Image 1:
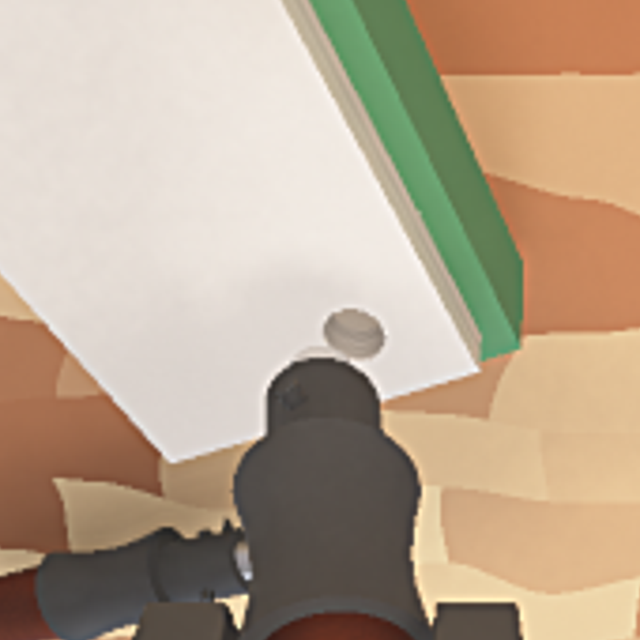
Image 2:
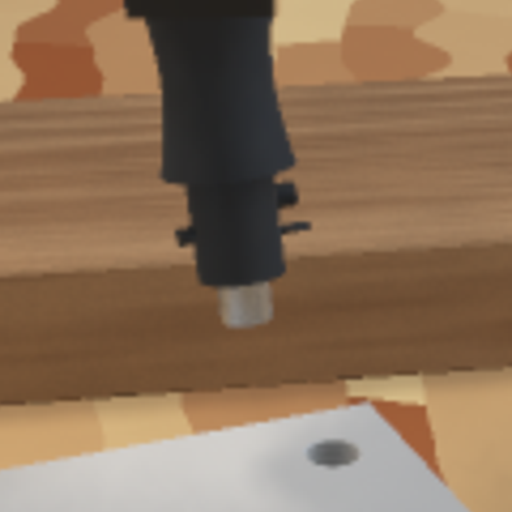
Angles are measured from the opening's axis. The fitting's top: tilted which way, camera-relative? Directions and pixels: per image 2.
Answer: Away from the camera.
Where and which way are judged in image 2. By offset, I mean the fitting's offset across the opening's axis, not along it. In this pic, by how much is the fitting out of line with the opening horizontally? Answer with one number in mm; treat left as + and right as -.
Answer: +9.6 mm
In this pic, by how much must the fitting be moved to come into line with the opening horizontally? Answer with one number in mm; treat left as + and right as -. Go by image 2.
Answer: -9.6 mm
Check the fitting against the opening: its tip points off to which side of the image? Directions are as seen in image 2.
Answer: Right
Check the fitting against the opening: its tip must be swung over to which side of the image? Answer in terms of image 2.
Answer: Left
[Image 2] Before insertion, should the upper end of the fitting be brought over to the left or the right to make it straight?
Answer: right
